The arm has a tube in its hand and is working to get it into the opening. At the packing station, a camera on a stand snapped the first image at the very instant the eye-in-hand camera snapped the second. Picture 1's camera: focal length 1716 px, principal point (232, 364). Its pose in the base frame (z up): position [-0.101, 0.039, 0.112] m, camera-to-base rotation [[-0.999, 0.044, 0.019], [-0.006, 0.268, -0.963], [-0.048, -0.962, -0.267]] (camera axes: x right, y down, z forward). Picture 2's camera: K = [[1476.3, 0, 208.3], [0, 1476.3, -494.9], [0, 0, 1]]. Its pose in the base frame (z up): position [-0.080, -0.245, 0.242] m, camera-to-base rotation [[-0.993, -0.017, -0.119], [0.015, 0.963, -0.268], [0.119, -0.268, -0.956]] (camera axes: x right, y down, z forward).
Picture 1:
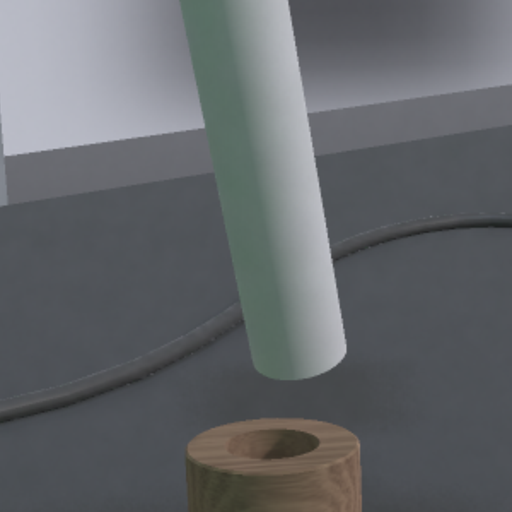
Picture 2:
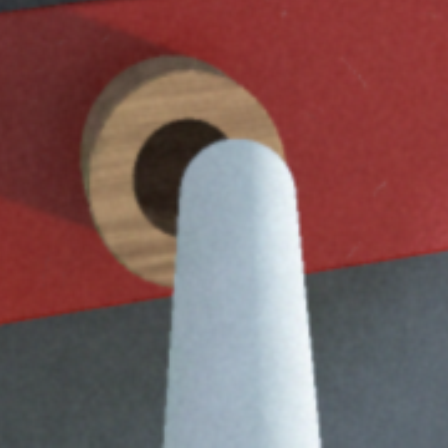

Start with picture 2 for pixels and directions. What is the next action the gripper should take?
Swing the tube's rear end 7° right and 16° up in the image, pivoting on its tip. Shift the tube 5 mm left. Then push it straight in.
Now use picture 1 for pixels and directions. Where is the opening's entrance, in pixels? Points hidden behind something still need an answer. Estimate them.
(271, 443)
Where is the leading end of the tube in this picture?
(299, 353)
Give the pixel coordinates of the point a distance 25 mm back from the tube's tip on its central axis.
(272, 206)
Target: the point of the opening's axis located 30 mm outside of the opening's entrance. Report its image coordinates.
(263, 251)
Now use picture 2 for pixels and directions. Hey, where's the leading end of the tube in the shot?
(237, 196)
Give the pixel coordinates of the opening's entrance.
(187, 177)
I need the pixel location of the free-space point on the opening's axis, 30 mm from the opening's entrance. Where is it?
(215, 221)
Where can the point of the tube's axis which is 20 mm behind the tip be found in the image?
(238, 281)
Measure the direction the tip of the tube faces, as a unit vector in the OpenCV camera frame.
[0.01, -0.01, 1.00]
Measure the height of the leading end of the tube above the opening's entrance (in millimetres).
14
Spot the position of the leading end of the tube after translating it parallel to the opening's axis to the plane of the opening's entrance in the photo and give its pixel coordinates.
(223, 177)
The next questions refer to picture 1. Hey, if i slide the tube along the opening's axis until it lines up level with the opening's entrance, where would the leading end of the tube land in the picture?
(303, 442)
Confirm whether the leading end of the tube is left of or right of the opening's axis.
right
